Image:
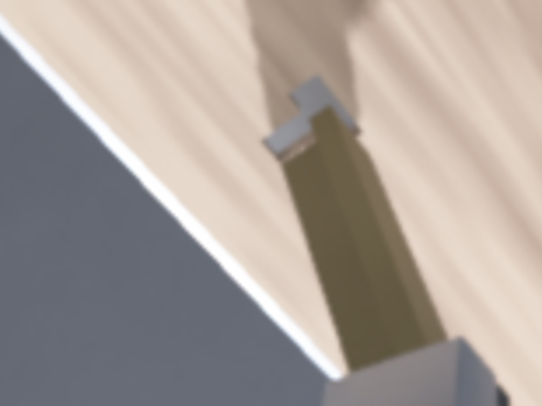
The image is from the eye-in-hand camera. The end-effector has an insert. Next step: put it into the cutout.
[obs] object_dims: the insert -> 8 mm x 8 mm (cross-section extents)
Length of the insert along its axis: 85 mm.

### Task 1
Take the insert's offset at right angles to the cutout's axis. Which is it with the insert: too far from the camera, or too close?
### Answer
Too far from the camera, 1.0 mm.
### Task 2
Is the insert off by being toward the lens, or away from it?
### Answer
Away from the lens, 1.0 mm.
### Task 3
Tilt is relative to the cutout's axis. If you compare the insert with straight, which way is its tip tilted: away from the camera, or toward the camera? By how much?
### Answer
Toward the camera, 2 degrees
